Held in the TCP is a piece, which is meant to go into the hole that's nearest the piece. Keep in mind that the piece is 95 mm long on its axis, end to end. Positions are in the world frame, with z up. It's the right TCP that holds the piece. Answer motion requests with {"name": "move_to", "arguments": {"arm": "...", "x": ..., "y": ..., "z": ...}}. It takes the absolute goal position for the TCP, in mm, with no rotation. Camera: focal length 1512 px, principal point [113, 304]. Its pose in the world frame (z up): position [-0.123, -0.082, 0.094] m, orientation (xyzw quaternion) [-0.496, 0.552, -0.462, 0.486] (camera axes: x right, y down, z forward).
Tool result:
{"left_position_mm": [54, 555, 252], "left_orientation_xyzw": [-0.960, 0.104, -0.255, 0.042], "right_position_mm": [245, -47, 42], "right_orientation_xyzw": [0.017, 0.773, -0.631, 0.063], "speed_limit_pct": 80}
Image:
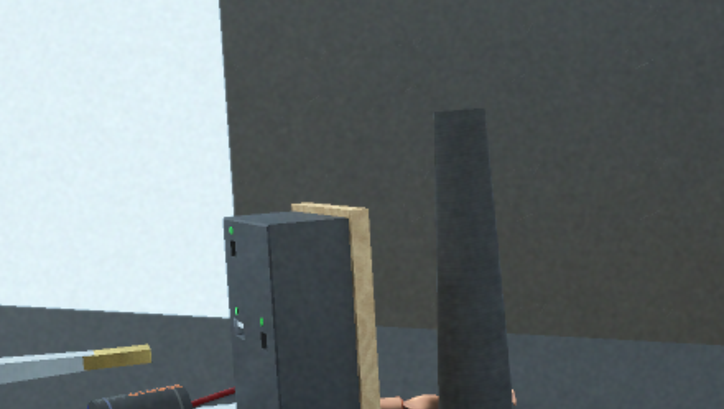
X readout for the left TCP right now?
54 mm
